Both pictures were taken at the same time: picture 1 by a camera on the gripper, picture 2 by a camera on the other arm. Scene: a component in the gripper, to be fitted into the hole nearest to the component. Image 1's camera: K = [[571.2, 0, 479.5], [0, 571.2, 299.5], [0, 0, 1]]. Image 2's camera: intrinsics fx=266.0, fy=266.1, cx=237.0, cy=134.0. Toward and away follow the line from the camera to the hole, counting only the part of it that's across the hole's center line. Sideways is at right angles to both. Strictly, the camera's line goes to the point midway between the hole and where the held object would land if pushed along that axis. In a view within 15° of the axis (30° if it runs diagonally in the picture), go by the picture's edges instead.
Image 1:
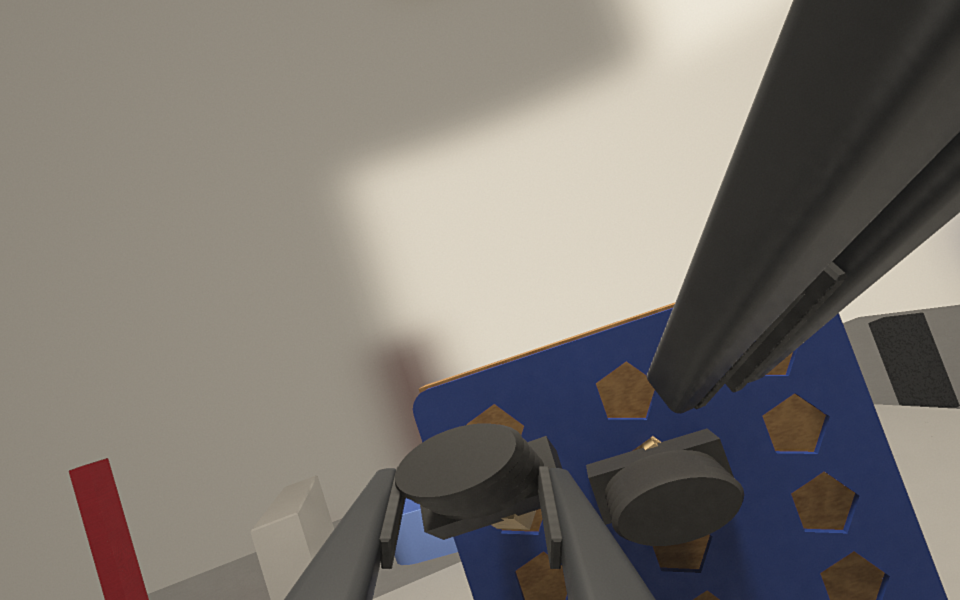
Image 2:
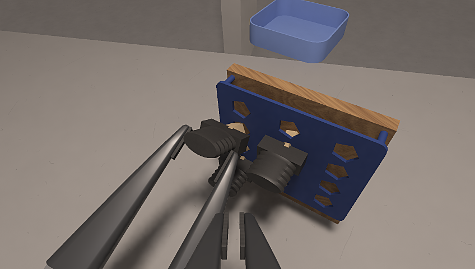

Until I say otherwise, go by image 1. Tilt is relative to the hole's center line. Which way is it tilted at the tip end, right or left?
right

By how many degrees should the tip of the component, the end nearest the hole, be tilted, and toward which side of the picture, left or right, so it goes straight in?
17° to the left

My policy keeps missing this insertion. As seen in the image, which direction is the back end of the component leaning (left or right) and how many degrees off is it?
Left, 17 degrees

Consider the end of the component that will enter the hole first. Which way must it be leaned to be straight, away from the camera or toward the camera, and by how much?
Toward the camera, 26°

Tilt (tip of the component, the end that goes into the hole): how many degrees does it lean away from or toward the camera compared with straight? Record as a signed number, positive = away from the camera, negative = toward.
26°

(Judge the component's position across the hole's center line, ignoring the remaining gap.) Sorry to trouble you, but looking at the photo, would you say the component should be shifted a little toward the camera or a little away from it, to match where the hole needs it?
away

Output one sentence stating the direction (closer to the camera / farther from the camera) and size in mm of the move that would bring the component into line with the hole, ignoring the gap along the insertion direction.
Move it 2 mm farther from the camera.

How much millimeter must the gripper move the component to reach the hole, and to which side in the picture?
1 mm to the right

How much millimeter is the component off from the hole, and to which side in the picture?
1 mm to the left

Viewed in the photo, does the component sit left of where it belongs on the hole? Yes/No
Yes
